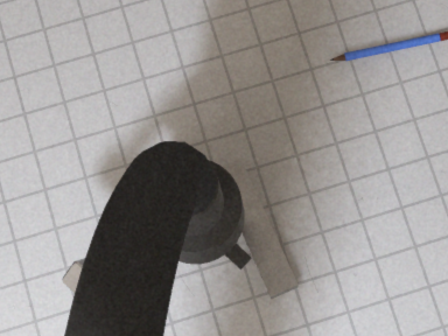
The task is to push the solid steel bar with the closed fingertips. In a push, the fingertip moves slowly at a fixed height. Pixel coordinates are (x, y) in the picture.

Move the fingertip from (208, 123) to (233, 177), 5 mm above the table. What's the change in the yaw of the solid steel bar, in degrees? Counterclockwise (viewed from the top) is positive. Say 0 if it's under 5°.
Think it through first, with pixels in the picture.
In the picture, it goes mostly down.
The center of mass is at (255, 228).
The push's line passes through the center of mass.
Pushing down, through the center of mass, slides it with almost no turn.
Answer: 0
